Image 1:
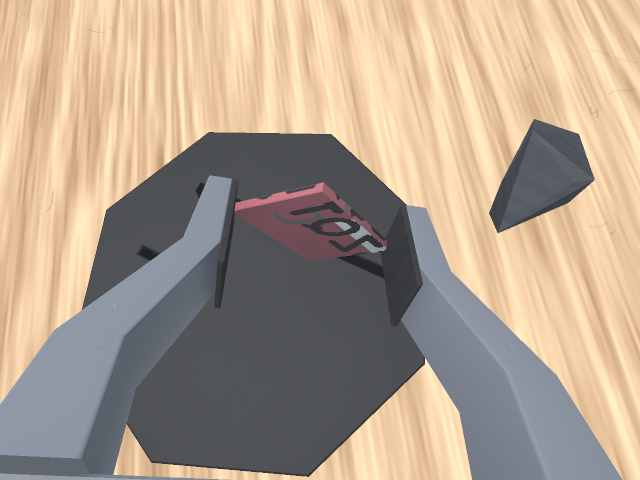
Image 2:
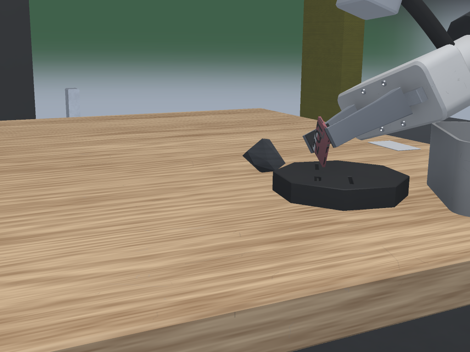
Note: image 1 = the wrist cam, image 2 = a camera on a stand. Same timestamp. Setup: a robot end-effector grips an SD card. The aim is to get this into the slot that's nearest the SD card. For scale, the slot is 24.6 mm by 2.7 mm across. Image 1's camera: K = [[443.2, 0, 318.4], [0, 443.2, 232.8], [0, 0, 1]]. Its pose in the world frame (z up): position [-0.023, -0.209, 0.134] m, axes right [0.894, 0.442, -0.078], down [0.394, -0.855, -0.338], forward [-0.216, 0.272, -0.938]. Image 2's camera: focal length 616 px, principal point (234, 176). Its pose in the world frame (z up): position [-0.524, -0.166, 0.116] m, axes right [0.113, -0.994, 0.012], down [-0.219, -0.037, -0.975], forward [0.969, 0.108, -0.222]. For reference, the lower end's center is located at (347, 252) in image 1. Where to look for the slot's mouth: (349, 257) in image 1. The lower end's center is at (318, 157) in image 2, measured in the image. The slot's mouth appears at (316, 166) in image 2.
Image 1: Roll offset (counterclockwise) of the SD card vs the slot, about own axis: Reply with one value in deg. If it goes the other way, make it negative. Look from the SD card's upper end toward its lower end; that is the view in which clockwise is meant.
22
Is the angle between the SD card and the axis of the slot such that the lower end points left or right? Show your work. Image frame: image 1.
Lower end at (347, 252)
30 mm back along its center line: (279, 201)
If it were straight, that would be at (345, 207)
The difference has a component of 67.3 px left
At about 4.85 px/mm, that's 67.3 / 4.85 = 13.9 mm
Its upper end leans asin(13.9 / 30) = 28° that way, so its lower end points right
So: right
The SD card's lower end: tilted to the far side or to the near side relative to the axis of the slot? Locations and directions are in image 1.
near side
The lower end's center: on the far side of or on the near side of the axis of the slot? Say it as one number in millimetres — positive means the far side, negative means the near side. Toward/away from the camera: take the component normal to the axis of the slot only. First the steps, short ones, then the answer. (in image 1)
Image 1: lower end at (347, 252), slot at (349, 257)
Image 2: lower end at (318, 157), slot at (316, 166)
Let g be the gap along the axis, d the offset away from image 1's camera, and s the offset to the right in image 1
s ≈ -0.5 mm
In image 1 it looks 1.3 mm out along the axis: 0.29 g + 0.96 d + 0.01 s = 1.3
In image 2 it looks 7.1 mm out along the axis: 0.98 g - 0.1 d + 0.18 s = 7.1
Solving: g = 7.3 mm, d = -0.8 mm
So: -0.8
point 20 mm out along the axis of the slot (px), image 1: (348, 232)
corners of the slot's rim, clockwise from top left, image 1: (312, 235), (392, 271), (388, 279), (308, 243)
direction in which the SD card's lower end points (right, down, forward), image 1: [0.53, 0.39, 0.75]
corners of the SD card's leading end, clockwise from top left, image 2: (312, 148), (314, 148), (325, 167), (322, 167)
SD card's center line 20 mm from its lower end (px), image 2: (322, 137)
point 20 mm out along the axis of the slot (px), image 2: (317, 141)
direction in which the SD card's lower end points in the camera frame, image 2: [-0.06, 0.75, 0.66]
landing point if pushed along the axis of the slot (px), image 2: (318, 166)
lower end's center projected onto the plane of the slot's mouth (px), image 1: (348, 260)
